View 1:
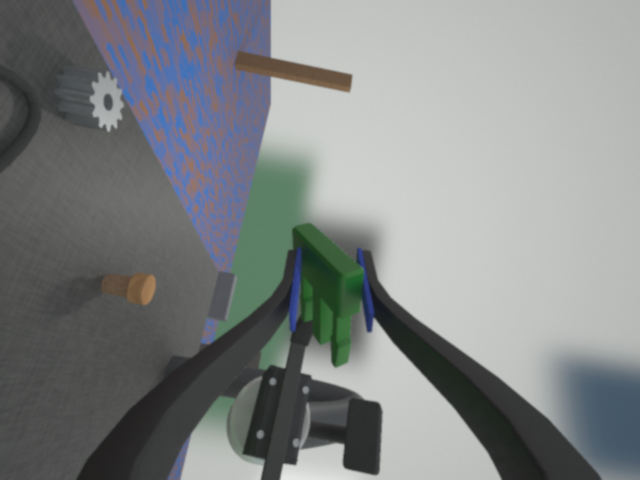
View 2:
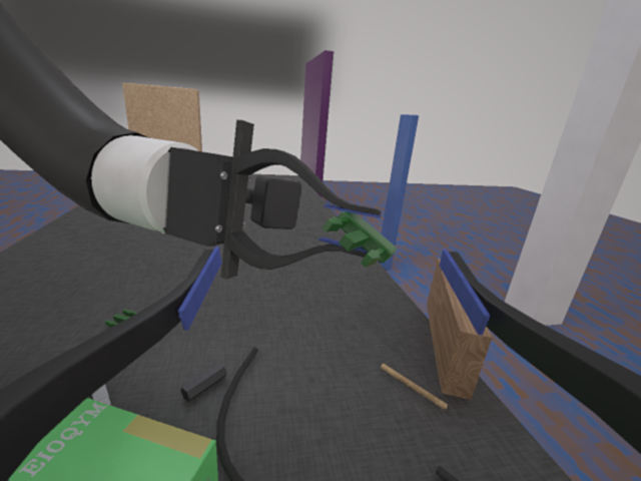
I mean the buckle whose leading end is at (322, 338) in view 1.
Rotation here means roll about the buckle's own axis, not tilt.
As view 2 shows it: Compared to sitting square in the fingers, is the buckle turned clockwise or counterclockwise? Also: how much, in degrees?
Clockwise, 28°
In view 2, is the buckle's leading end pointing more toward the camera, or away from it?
Toward
